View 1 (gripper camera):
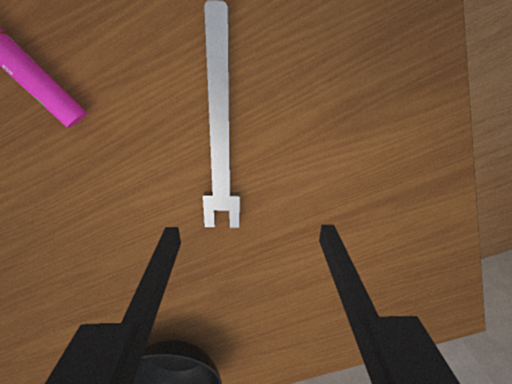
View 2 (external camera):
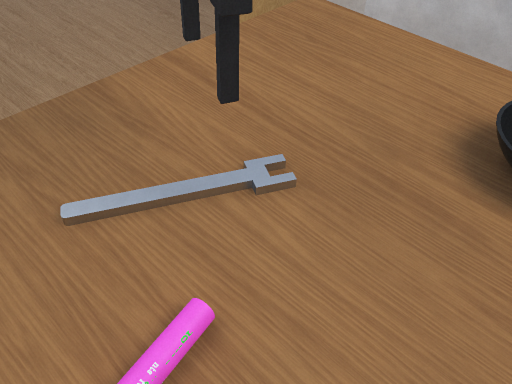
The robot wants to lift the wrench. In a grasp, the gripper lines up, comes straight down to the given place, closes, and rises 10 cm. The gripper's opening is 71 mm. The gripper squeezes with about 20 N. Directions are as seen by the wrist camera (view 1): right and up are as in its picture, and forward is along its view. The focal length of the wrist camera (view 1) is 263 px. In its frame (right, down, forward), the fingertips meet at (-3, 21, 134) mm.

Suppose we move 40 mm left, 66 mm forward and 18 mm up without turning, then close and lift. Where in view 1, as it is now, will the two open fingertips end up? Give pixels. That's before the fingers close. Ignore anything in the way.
(152, 196) and (246, 195)

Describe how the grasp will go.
The fingers miss it, and close on air.

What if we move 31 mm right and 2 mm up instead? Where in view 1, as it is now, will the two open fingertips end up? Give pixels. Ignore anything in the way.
(241, 230) and (380, 228)

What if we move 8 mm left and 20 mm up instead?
(164, 193) and (304, 192)

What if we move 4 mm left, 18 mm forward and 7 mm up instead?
(182, 216) and (305, 214)

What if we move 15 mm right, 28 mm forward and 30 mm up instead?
(217, 178) and (332, 176)

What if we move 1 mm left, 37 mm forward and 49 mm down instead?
(195, 300) and (304, 298)

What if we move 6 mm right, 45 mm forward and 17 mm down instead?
(208, 248) and (313, 246)
